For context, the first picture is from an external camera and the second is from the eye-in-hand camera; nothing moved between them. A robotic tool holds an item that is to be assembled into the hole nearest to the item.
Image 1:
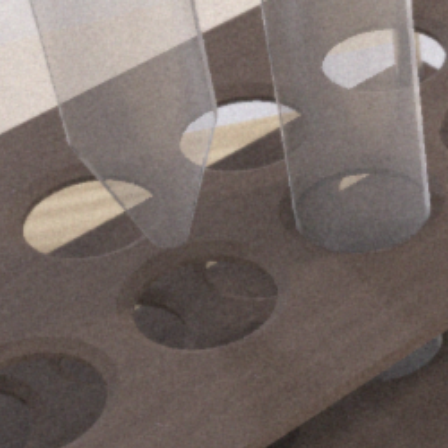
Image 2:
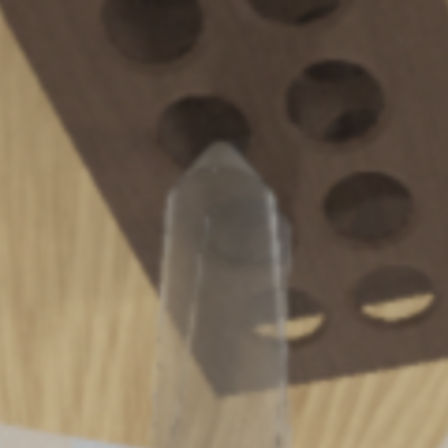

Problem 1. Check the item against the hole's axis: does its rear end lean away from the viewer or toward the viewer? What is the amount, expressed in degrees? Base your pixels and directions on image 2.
1° toward
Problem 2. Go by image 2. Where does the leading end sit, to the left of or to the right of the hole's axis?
Right
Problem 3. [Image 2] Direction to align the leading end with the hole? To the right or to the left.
Left
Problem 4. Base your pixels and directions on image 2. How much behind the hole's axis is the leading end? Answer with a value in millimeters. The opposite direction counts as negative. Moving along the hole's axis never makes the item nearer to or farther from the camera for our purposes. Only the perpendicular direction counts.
-3
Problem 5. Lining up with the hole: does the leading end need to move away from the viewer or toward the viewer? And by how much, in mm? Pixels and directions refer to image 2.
3 mm away
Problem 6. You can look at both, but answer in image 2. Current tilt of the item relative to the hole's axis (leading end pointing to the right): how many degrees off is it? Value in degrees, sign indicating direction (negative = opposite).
-5
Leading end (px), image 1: [170, 238]
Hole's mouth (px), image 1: [203, 294]
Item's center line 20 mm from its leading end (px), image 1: [139, 110]
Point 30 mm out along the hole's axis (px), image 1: [165, 114]
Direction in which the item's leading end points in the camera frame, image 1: [0.10, 0.77, 0.64]
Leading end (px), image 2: [220, 151]
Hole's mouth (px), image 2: [202, 138]
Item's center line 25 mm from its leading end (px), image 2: [220, 233]
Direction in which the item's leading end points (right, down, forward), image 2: [0.00, -0.66, 0.75]
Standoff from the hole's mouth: 8 mm
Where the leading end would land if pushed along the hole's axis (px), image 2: [224, 130]
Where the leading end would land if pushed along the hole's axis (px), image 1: [179, 281]
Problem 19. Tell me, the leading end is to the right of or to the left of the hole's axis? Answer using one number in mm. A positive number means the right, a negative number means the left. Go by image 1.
-3
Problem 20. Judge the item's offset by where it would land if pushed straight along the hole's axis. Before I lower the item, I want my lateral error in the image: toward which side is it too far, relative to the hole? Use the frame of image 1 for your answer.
The left.
